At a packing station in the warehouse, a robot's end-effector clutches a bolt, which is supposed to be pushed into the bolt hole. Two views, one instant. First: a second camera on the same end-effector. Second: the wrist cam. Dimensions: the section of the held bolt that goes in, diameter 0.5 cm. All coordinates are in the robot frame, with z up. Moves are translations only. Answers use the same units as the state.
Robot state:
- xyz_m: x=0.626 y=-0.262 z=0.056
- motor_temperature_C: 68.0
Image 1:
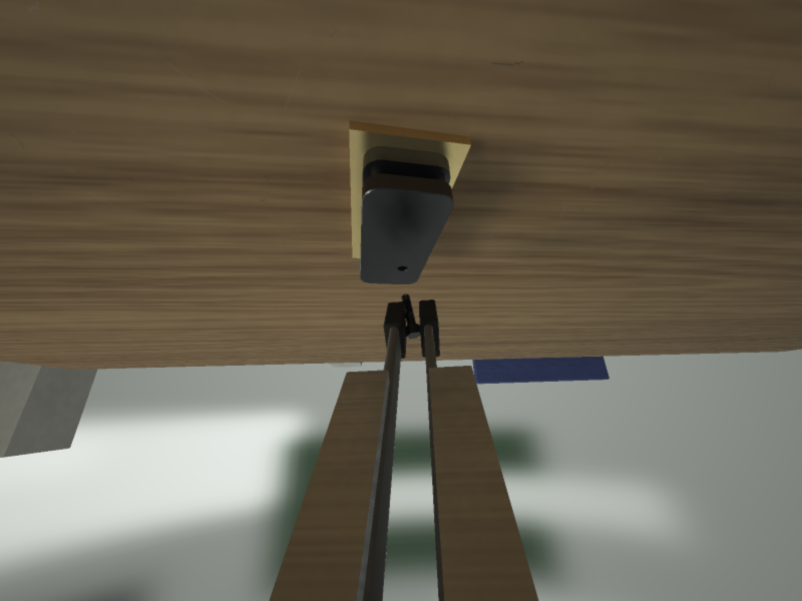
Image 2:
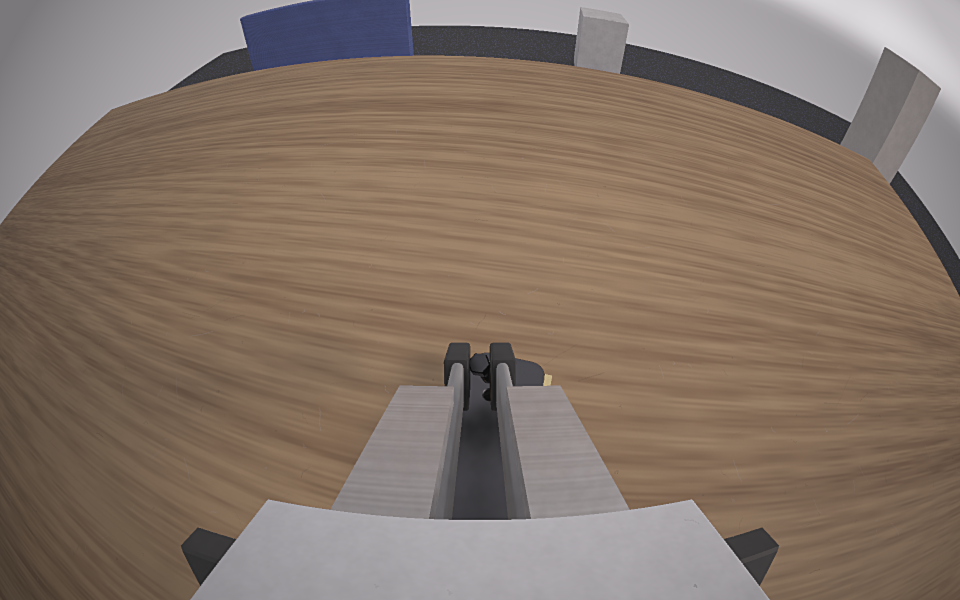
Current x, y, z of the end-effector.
x=0.626 y=-0.262 z=0.056
